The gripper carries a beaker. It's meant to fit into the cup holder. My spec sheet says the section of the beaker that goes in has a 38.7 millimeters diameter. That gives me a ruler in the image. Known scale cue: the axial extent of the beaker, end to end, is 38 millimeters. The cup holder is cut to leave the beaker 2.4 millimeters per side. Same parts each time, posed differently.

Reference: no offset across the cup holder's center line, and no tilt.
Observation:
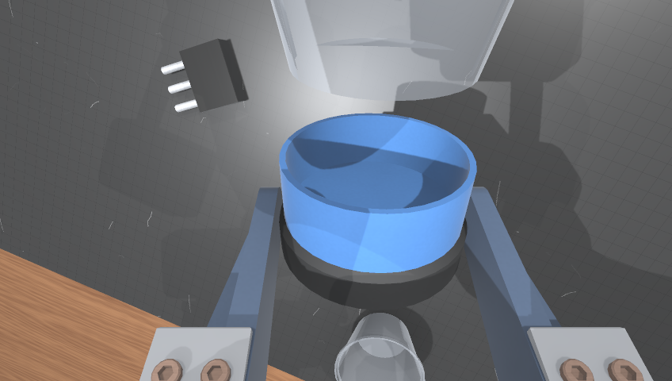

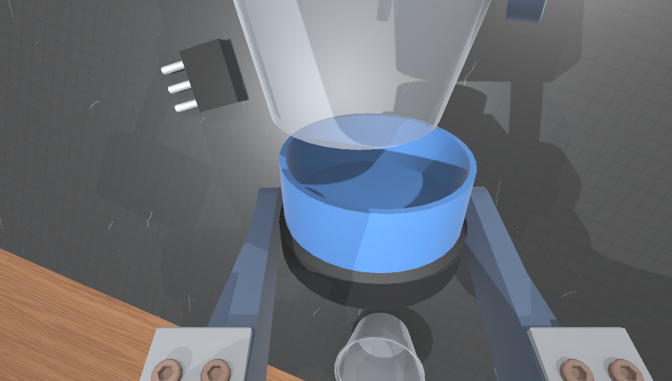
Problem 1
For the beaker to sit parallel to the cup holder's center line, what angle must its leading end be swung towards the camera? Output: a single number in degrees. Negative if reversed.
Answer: 1
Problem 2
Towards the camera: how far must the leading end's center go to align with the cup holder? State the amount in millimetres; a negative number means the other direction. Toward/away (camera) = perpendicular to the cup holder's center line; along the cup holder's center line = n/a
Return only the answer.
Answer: 2
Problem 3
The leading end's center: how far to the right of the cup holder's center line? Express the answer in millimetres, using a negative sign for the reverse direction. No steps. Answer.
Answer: -6
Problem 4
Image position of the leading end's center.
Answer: (354, 107)
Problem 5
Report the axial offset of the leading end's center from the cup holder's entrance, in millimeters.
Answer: 10

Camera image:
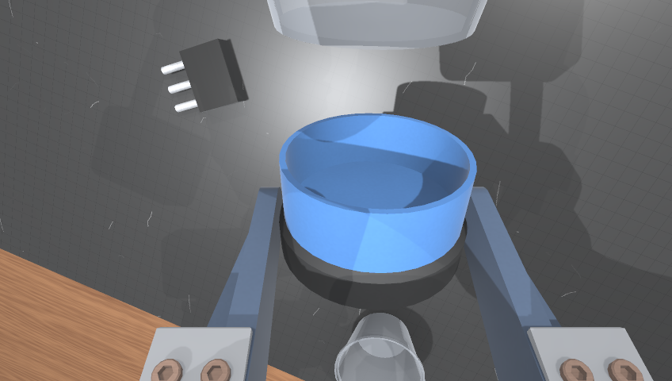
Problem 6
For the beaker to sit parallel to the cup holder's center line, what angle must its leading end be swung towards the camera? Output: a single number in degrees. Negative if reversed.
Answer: 0
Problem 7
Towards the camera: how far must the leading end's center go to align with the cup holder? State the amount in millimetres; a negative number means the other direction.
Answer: 1
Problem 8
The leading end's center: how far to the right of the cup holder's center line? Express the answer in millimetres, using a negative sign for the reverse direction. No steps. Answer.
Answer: -3
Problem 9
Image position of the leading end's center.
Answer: (372, 22)
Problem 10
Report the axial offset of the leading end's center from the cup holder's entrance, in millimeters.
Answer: 29

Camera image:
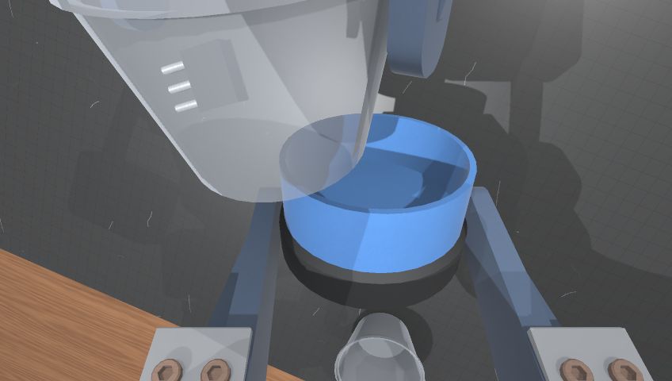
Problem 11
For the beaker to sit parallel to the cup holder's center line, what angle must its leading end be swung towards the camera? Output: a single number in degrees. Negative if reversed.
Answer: 7
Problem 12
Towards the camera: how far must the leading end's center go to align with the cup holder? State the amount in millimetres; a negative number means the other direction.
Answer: -3
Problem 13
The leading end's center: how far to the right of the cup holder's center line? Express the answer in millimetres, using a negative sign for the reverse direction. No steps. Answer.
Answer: -22
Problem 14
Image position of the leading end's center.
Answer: (280, 142)
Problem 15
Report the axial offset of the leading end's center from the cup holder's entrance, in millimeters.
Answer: 5

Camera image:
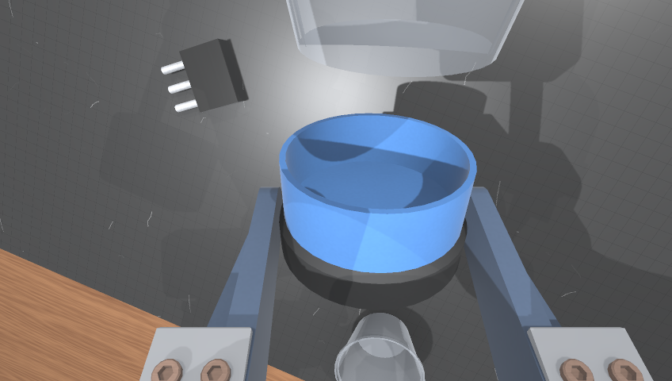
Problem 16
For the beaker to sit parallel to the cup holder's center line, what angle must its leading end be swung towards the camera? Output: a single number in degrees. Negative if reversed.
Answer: 0
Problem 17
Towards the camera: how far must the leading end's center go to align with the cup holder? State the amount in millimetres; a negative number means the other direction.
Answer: -1
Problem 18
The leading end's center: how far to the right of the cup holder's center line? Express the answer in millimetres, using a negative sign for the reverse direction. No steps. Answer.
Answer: 2
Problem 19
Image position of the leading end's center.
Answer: (394, 44)
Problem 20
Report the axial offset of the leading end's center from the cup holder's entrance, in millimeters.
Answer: 25

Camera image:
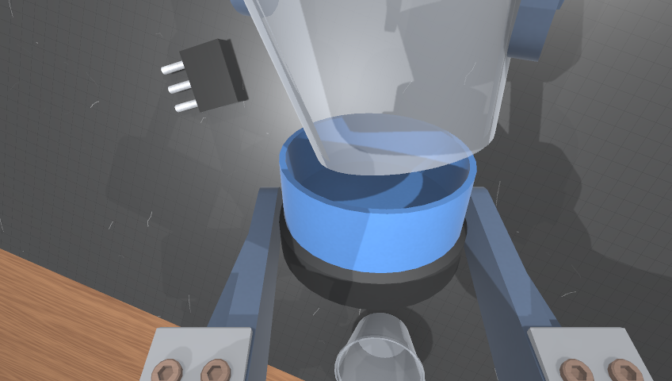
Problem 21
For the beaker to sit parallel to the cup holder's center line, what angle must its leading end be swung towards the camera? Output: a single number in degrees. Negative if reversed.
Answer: -9
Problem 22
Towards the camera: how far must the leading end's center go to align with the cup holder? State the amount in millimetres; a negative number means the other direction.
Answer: -2
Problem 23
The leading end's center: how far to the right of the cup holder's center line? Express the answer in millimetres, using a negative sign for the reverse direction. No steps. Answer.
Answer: 6
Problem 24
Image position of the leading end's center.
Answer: (401, 139)
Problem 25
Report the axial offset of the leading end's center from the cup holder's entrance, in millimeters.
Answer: 5

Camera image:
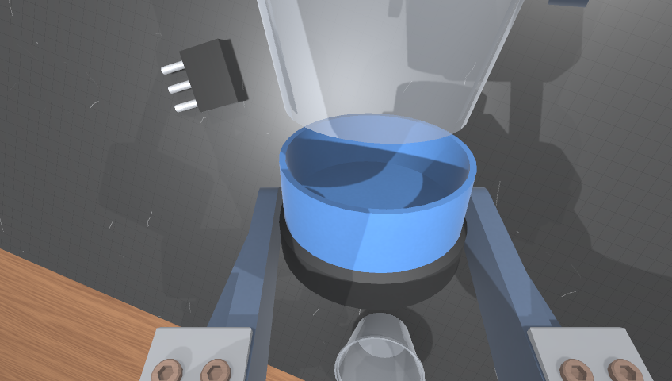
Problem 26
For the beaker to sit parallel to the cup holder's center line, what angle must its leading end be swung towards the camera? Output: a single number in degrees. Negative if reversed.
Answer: -4
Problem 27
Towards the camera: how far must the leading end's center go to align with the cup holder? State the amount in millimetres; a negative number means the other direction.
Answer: -3
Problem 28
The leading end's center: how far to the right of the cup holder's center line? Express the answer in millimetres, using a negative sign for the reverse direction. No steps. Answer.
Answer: -1
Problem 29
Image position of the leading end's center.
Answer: (375, 105)
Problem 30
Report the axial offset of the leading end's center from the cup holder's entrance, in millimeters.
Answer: 13

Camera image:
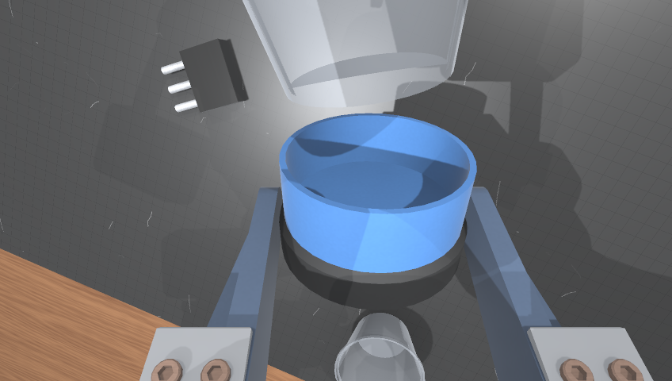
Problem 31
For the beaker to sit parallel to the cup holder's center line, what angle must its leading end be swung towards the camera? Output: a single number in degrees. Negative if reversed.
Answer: -3
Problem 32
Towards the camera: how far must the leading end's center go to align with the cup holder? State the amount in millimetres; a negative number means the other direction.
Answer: 8
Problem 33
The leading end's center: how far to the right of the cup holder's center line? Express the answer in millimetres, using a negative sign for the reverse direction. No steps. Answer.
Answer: -3
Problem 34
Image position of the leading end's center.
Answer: (367, 77)
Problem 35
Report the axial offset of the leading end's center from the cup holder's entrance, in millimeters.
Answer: 16
